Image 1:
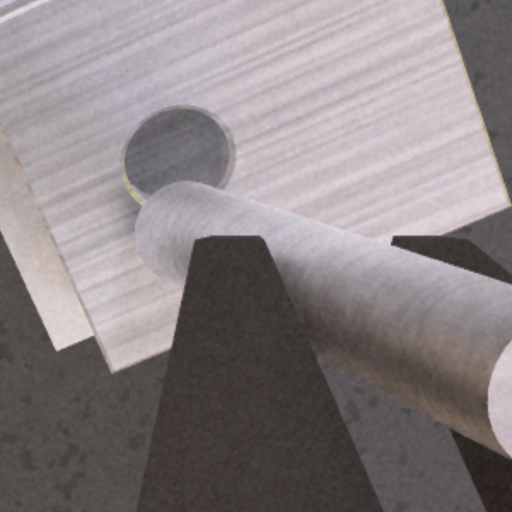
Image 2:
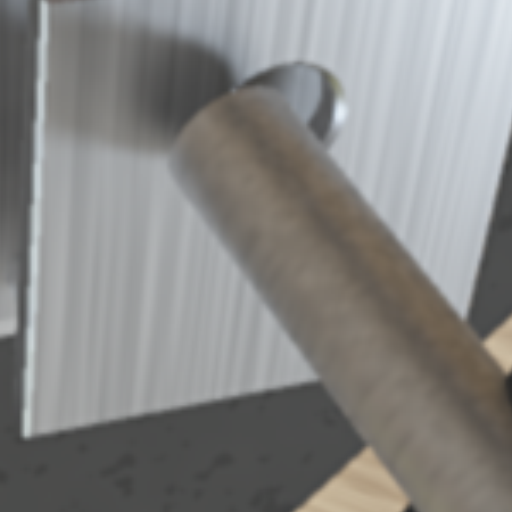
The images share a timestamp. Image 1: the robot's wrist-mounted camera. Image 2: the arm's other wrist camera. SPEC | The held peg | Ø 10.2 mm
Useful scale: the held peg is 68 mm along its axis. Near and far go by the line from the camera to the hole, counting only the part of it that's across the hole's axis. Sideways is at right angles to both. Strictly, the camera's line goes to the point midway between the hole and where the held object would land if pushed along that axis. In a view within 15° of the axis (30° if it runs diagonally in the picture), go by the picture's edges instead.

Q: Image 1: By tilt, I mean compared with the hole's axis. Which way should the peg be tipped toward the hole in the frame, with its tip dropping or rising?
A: rising
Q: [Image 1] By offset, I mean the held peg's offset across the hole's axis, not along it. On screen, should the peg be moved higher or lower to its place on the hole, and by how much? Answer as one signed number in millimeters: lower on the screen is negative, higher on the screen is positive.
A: +6 mm
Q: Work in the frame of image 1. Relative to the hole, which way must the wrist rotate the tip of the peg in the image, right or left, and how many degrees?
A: Right, 5 degrees
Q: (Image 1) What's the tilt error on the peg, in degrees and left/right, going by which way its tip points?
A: 5° left
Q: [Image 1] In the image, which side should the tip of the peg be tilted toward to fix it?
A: Right
